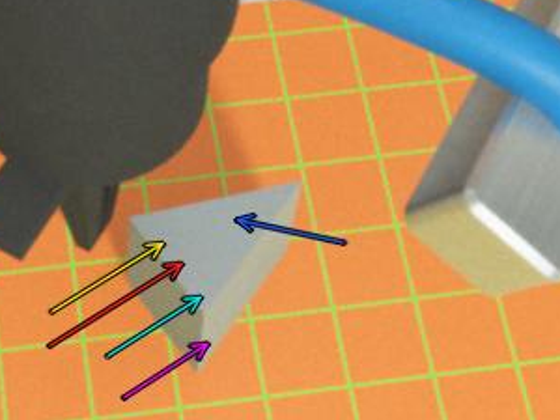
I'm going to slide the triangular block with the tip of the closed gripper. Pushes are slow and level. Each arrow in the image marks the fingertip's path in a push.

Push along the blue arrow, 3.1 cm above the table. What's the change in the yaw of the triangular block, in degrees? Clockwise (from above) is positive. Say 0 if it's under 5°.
-23
